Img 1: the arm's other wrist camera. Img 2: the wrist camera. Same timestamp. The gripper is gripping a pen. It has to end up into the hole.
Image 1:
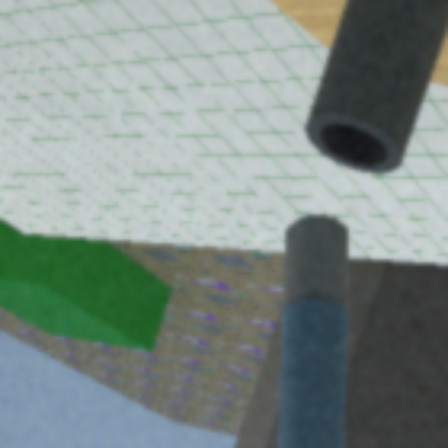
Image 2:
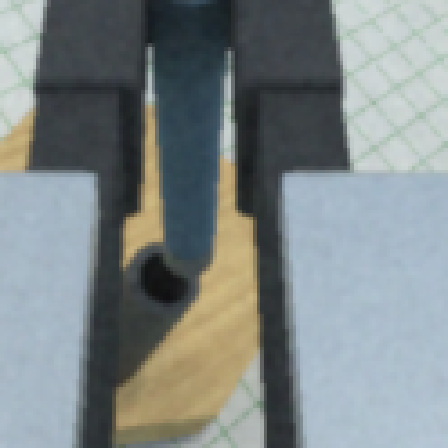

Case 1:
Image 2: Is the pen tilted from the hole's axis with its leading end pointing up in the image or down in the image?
Up
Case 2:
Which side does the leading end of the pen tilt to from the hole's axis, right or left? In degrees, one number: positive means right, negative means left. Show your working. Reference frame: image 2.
Leading end at [189, 253]
50 mm back along its center line: [189, 161]
If it were straight, that would be at [280, 131]
The difference has a component of 87.9 px left
At about 5.86 px/mm, that's 87.9 / 5.86 = 15.0 mm
Its back end leans asin(15.0 / 50) = 17° that way, so its leading end points right
Answer: 17
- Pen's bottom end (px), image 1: [317, 227]
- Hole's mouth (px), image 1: [353, 145]
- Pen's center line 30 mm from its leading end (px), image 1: [311, 419]
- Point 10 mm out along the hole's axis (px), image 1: [331, 210]
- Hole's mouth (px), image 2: [164, 278]
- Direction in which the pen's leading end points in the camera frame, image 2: [0.00, 0.54, 0.84]
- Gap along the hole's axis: 13.1 mm
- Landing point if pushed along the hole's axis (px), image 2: [170, 278]
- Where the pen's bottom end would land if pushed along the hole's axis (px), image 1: [345, 142]
